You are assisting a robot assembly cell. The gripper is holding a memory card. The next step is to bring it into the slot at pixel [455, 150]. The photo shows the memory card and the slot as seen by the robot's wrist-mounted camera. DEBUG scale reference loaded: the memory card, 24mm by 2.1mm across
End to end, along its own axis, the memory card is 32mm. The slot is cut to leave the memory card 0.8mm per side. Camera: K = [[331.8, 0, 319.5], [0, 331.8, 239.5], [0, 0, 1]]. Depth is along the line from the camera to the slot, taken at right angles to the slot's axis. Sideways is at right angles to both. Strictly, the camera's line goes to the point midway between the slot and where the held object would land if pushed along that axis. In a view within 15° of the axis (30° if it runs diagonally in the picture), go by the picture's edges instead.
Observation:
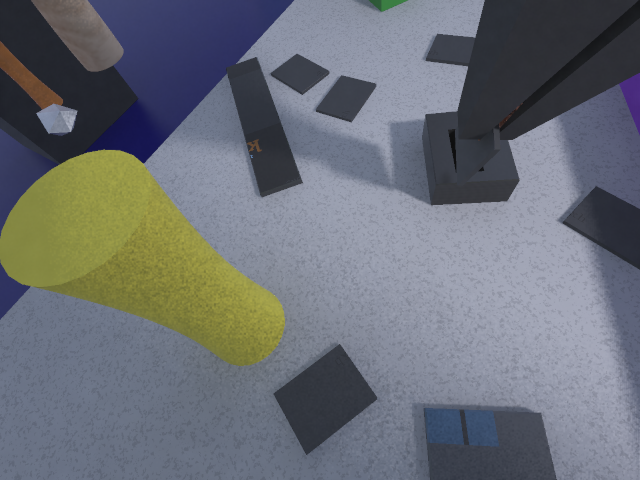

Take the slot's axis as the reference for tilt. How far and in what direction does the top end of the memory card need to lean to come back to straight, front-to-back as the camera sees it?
13.2° away from the camera
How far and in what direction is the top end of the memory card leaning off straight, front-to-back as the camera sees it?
13.2° toward the camera
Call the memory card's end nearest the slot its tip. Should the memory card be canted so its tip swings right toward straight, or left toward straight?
Right
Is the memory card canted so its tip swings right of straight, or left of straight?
Left
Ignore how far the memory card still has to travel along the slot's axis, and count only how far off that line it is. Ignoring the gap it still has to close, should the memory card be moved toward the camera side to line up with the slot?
No
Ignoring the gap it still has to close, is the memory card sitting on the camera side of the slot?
Yes
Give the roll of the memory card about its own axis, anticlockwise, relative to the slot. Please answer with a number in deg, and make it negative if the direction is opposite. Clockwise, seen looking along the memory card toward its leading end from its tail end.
-1.6
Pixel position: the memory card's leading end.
(458, 157)
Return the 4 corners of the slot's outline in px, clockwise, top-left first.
(447, 129), (456, 128), (464, 172), (455, 172)
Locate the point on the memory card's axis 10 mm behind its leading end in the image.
(468, 146)
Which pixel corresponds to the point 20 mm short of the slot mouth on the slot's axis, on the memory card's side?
(465, 115)
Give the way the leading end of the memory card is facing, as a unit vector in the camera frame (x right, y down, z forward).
[0.05, 0.19, 0.98]
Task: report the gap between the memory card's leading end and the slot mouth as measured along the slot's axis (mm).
10.5 mm
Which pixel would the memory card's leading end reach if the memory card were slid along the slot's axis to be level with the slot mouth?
(453, 174)
